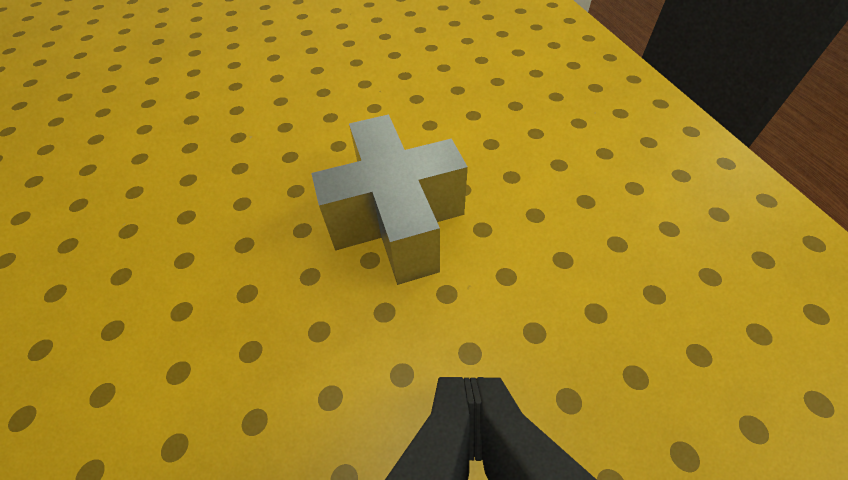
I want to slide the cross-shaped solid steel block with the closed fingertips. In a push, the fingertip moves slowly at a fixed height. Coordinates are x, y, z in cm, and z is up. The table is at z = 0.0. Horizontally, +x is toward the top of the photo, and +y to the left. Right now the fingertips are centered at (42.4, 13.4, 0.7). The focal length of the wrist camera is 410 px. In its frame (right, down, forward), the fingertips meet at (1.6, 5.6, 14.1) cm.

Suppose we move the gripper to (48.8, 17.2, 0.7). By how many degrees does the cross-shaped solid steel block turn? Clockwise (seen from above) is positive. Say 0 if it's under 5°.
18
